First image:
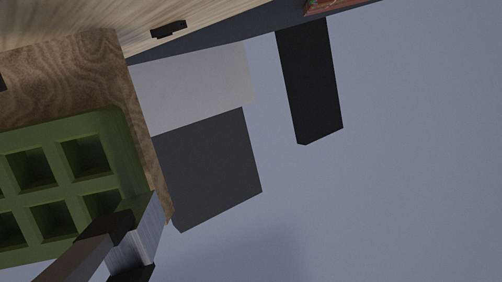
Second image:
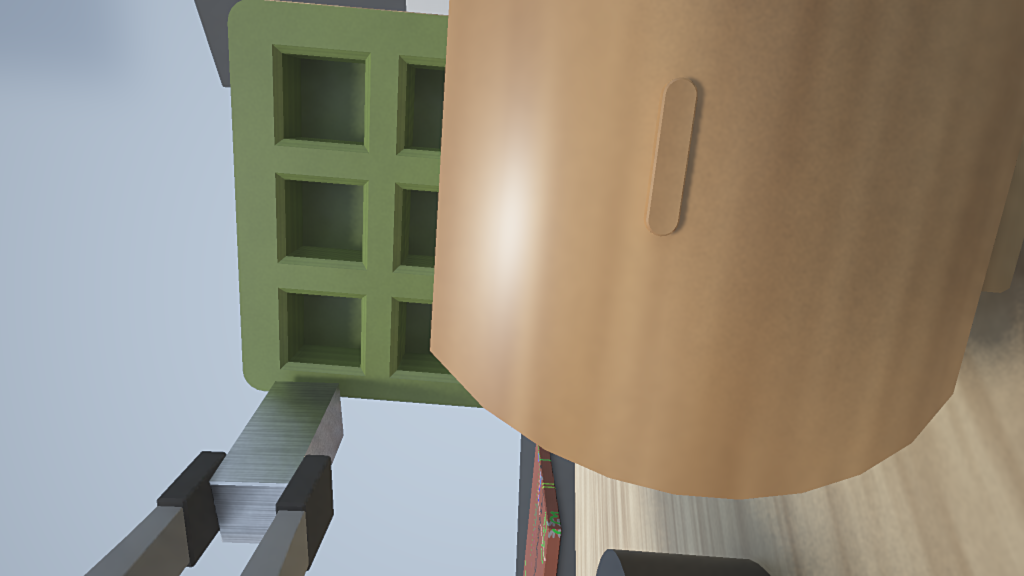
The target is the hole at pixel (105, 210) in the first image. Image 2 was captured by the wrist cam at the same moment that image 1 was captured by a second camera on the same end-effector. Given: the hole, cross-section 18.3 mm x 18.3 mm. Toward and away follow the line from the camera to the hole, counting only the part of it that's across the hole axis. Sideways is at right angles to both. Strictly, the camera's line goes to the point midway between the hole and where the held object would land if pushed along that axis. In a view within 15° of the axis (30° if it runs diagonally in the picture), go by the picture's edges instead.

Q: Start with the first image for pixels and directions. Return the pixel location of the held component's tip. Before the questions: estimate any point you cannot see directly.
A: (144, 208)
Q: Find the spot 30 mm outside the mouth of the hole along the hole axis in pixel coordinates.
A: (70, 248)
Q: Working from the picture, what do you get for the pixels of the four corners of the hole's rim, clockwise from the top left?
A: (80, 197), (116, 189), (129, 223), (94, 230)
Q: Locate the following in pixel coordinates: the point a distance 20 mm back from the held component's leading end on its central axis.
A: (134, 230)
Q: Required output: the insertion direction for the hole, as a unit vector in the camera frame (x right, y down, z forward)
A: [0.01, -0.27, 0.96]
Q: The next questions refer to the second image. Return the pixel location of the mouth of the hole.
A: (322, 332)
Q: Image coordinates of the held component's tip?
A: (310, 407)
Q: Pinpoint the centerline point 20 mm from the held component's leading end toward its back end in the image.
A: (283, 460)
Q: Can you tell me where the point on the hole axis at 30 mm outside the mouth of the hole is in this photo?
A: (276, 385)
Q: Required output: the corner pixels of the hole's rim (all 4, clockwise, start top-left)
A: (284, 294), (360, 300), (359, 369), (286, 364)
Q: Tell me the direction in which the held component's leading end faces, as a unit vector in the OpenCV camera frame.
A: [0.00, -0.40, 0.92]
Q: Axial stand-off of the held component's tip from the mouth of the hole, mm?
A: 1.7 mm
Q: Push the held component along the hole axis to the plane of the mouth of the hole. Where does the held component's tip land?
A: (312, 404)
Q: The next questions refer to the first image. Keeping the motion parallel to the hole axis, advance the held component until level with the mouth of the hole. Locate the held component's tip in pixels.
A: (146, 207)
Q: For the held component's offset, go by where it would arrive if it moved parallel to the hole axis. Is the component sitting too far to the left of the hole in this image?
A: No
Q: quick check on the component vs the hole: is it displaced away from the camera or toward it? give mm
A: toward the camera, 14.2 mm
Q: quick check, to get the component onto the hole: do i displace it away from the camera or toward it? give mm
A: away from the camera, 14.2 mm
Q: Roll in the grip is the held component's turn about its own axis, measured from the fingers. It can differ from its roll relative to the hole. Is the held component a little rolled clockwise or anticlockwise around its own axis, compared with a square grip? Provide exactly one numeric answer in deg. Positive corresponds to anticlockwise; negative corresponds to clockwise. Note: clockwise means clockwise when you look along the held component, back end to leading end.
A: 0
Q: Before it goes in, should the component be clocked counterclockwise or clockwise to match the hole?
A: clockwise
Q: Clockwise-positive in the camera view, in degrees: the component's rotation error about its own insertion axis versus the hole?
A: -3°
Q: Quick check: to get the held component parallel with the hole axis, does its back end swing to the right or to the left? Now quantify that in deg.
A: Left, 4°
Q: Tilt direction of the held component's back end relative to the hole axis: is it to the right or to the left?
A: Right
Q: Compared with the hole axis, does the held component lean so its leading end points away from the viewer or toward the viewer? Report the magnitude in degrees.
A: Away, 7°
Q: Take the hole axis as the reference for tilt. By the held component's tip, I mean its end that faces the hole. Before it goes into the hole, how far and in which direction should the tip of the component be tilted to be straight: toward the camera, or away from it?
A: 7° toward the camera
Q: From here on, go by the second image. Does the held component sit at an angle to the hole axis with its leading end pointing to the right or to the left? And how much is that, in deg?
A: 0°
